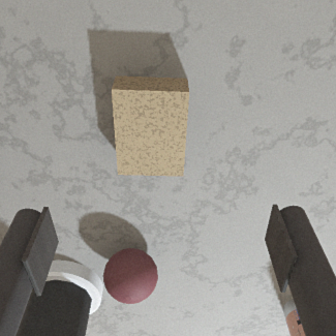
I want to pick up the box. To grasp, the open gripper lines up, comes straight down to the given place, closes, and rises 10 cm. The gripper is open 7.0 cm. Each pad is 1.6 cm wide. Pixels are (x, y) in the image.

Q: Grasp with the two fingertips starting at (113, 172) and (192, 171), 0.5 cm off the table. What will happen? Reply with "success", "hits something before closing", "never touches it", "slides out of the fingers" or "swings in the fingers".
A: never touches it
